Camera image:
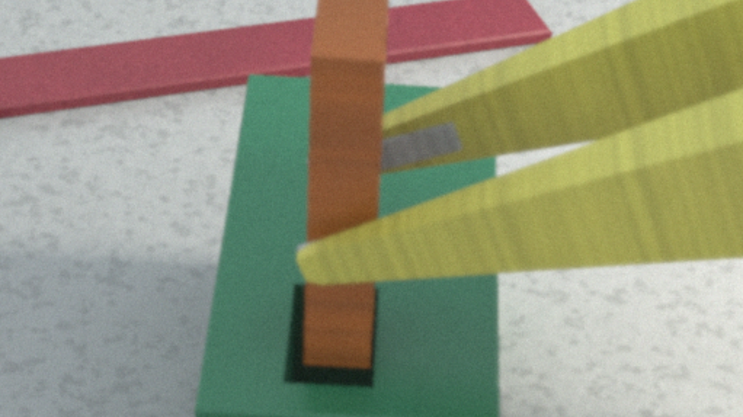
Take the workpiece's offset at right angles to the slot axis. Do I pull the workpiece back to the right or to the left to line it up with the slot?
left
